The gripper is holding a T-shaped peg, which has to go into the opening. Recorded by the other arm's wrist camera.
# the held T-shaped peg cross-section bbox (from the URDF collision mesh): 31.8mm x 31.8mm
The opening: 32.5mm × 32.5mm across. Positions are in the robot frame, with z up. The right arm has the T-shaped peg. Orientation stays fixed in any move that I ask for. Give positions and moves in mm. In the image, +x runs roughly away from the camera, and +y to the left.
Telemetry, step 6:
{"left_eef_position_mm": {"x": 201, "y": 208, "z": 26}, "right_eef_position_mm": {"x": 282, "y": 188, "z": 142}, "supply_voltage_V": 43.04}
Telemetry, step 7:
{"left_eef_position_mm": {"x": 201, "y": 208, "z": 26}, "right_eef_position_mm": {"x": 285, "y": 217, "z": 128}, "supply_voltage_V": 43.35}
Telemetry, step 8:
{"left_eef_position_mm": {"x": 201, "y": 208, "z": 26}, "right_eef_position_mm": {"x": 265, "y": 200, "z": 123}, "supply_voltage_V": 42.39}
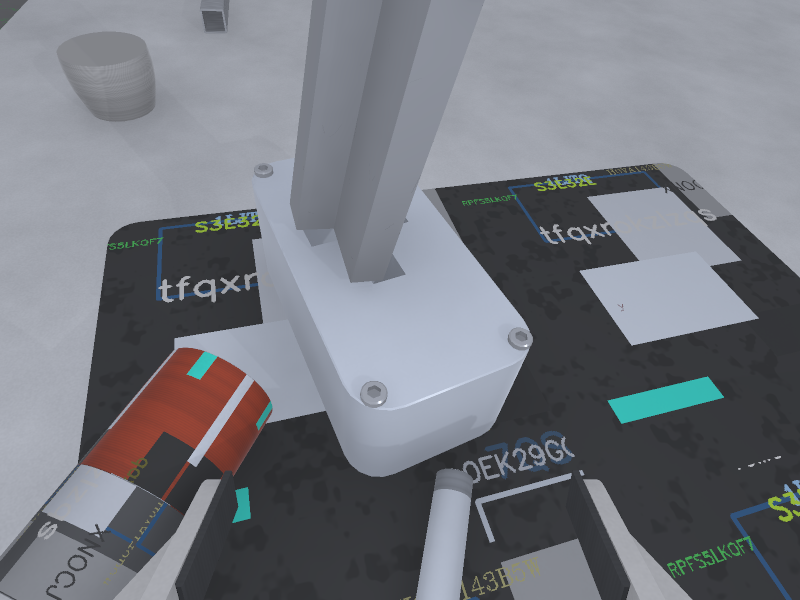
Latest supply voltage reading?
42.39 V

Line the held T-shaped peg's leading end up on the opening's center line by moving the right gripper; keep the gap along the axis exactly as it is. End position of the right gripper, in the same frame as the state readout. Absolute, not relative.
{"x": 267, "y": 195, "z": 123}
